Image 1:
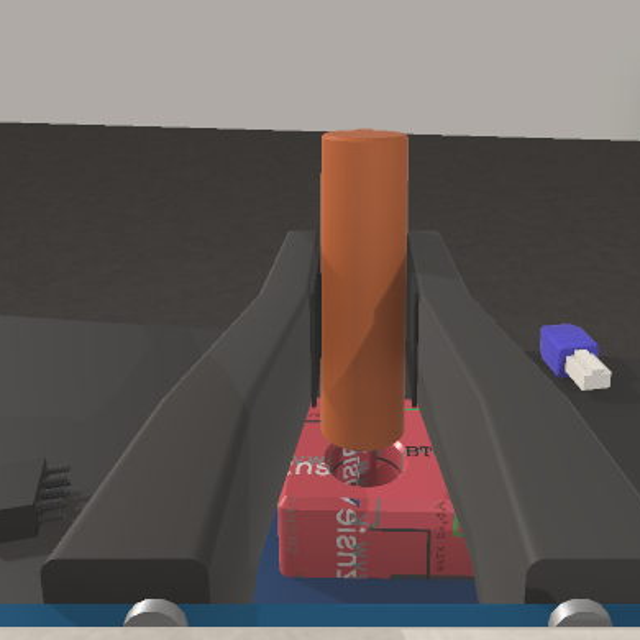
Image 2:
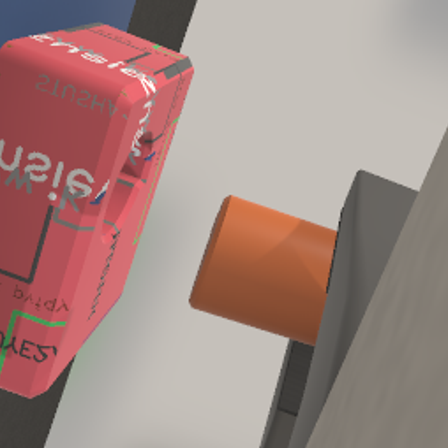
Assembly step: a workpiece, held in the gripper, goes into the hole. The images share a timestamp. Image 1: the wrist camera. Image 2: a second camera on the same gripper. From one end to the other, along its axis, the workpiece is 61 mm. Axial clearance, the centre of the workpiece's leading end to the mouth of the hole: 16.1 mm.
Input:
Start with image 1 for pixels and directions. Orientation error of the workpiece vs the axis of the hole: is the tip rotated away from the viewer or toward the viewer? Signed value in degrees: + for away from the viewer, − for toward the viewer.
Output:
-7
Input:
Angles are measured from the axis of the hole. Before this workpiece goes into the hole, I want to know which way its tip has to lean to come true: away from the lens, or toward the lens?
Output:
Away from the lens
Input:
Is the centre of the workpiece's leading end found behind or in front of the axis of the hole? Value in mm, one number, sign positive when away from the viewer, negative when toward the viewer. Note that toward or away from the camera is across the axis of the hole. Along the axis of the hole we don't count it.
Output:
-13
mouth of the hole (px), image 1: (366, 457)
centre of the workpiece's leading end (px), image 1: (362, 431)
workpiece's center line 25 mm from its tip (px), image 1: (363, 312)
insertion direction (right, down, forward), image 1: [0.00, 0.97, 0.23]
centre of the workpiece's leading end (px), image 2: (206, 249)
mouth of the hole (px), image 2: (128, 187)
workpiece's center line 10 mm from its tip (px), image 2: (272, 270)
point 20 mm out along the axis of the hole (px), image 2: (246, 231)
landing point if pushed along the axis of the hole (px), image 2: (100, 209)
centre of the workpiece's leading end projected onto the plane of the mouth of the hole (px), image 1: (362, 498)
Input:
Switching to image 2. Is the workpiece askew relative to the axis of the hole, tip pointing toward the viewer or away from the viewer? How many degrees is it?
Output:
6° toward
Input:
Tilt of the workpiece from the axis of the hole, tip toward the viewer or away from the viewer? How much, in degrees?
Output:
6° toward
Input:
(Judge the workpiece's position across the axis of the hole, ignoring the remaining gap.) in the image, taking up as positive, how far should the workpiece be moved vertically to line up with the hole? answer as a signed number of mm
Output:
+5 mm
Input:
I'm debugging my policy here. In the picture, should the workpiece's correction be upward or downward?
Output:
Upward
